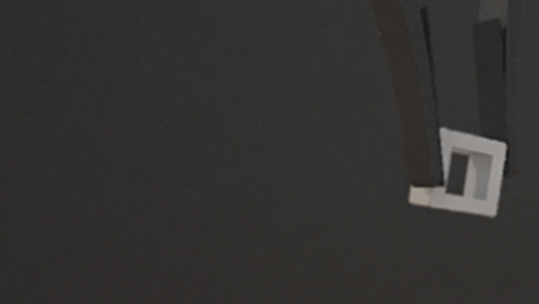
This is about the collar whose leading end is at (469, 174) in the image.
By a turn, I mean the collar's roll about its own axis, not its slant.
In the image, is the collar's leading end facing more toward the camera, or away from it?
Toward
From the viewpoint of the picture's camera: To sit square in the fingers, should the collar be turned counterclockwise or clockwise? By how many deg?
Counterclockwise, 15°
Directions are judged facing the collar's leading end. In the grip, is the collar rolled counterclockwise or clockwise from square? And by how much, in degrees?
Clockwise, 15°
